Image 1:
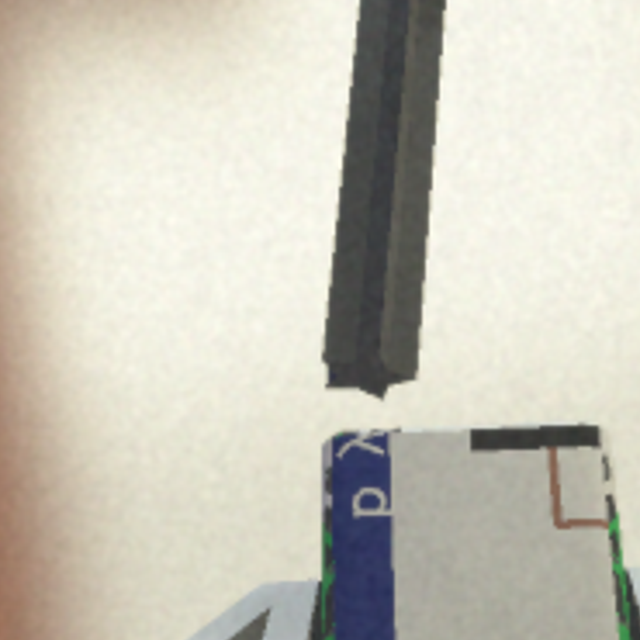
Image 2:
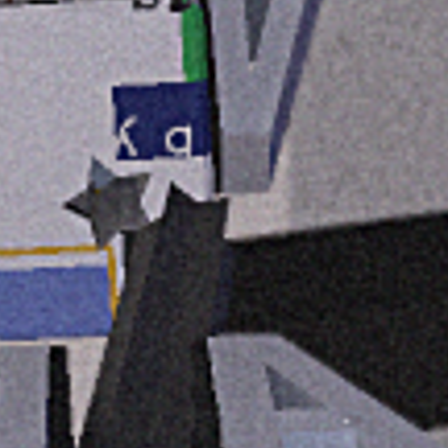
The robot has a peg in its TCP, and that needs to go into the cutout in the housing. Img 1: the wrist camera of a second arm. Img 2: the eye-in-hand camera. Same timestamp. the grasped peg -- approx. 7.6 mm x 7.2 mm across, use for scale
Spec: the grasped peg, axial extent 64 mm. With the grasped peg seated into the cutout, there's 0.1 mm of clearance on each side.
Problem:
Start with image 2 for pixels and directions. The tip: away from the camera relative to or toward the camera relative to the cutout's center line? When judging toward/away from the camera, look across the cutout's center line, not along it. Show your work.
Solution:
Image 2: tip at [190, 228], cutout at [111, 203]
Image 1: tip at [365, 377], cutout at [448, 524]
Let g be the gap along the axis, d the offset away from image 2's camera, and s the offset to the right in image 2
s ≈ 5.9 mm
In image 2 it looks 2.1 mm out along the axis: 0.27 g + 0.96 d - 0.05 s = 2.1
In image 1 it looks 11.4 mm out along the axis: 0.91 g - 0.41 d + 0.01 s = 11.4
Solving: g = 12.1 mm, d = -0.9 mm
Final answer: Toward
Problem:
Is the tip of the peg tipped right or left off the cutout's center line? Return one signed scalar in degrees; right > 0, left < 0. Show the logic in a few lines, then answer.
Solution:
Tip at [190, 228]
30 mm back along its center line: [163, 357]
If it were straight, that would be at [211, 358]
The difference has a component of 47.8 px left
At about 15.63 px/mm, that's 47.8 / 15.63 = 3.1 mm
Its tail end leans asin(3.1 / 30) = 6° that way, so its tip points right
Final answer: 6
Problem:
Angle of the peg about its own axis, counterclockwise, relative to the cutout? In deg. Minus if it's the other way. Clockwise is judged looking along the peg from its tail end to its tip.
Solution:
1
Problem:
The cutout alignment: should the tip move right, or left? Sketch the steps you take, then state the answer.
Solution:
Tip at [190, 228], cutout at [111, 203]
Gap along the axis ≈ 12.1 mm
Pushed straight in, it lands at [183, 186]
Its miss has a component of 73.5 px right
Scale that way ≈ 12.39 px/mm
Offset = 73.5 / 12.39 = 5.9 mm
Final answer: Left
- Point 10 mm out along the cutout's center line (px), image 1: [443, 403]
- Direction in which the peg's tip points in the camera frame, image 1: [-0.09, 0.84, -0.54]
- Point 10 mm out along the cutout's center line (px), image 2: [113, 238]
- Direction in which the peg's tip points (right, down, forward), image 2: [0.17, -0.13, 0.98]
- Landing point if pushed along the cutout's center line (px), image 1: [368, 521]
